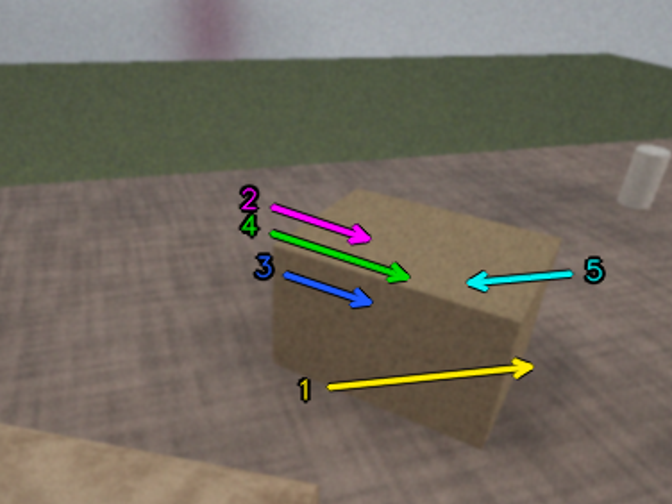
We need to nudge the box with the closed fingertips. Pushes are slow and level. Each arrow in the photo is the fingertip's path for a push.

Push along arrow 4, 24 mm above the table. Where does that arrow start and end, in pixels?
From (273, 233) to (405, 277)

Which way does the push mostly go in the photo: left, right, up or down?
right

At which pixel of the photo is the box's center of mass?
(411, 302)

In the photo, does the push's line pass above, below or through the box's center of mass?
Above it

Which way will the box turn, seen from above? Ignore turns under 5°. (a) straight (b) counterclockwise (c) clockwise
c
